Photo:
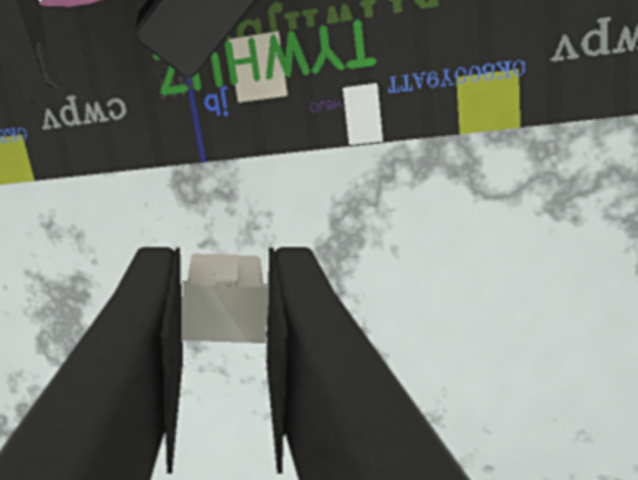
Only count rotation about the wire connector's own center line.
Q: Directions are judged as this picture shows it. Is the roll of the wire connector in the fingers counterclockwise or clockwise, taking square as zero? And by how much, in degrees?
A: 2° clockwise

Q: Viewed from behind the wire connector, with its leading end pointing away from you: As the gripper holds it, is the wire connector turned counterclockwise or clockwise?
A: clockwise
